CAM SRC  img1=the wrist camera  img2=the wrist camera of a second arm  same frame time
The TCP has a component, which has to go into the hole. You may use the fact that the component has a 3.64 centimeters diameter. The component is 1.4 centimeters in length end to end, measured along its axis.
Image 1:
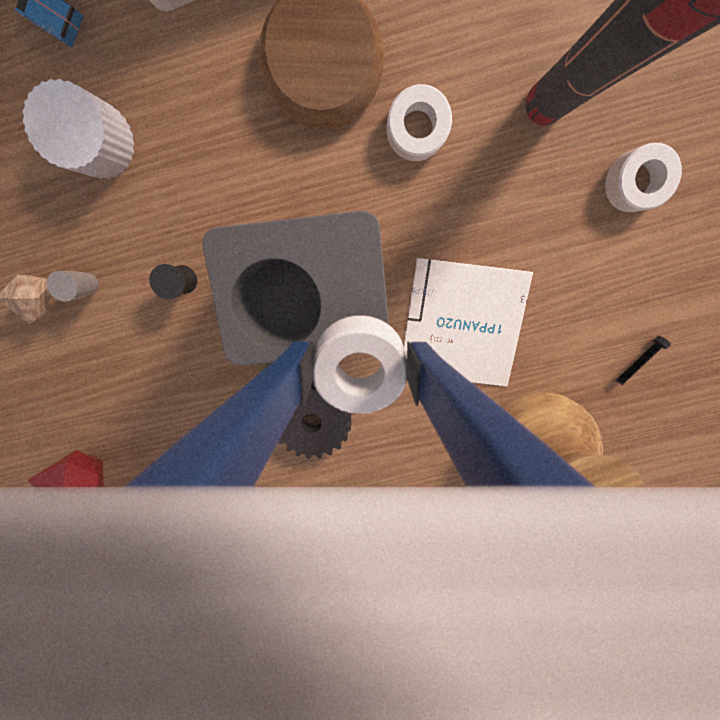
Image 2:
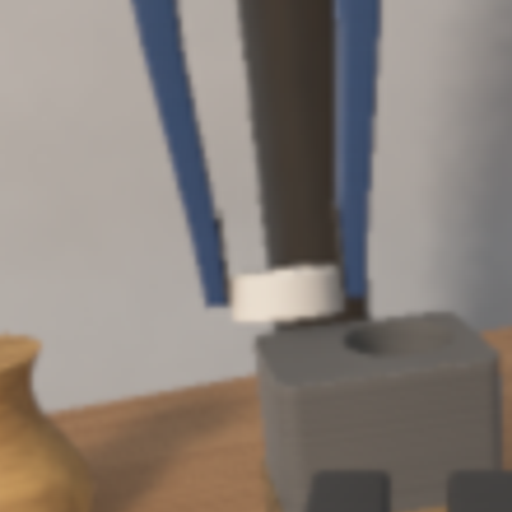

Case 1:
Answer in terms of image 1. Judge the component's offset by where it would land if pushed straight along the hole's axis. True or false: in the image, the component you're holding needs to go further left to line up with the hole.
True
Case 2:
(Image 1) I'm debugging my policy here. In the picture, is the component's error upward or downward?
Downward
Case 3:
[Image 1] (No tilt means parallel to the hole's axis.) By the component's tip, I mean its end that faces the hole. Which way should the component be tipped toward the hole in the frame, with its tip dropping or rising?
dropping
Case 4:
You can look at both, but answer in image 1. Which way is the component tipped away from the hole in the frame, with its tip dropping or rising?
rising
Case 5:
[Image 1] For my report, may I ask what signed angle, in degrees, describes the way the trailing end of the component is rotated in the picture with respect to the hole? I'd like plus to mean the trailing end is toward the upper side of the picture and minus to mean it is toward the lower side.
-12°
